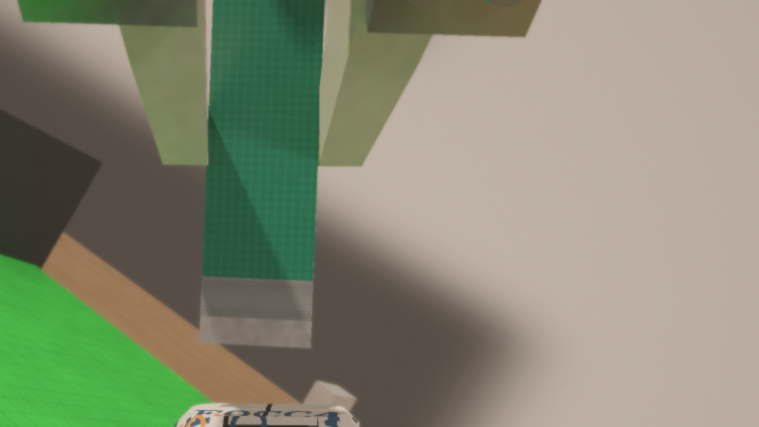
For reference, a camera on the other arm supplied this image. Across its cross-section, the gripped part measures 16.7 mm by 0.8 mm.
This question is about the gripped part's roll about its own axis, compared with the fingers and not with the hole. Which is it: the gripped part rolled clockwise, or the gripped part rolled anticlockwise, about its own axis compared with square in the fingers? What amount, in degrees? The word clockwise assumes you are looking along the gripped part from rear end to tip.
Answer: clockwise, 10°
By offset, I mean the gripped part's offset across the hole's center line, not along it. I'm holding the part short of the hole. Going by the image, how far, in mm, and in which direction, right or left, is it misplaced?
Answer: 3.4 mm, left
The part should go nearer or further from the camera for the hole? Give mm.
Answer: Further, 1.3 mm.
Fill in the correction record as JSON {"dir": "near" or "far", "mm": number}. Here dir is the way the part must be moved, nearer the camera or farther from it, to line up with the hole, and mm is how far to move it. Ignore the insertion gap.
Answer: {"dir": "far", "mm": 1.3}
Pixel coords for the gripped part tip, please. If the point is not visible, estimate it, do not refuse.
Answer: (254, 345)
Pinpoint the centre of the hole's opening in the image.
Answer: (276, 409)
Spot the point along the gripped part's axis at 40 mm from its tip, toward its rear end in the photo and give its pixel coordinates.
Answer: (265, 76)
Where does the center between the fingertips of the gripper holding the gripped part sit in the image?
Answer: (262, 148)
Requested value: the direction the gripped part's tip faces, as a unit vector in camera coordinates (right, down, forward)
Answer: [-0.04, 1.00, 0.03]
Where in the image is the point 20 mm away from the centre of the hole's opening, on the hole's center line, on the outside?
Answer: (277, 278)
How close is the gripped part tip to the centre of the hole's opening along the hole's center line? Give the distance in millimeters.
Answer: 10.0 mm
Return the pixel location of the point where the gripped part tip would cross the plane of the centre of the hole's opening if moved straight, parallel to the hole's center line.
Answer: (254, 411)
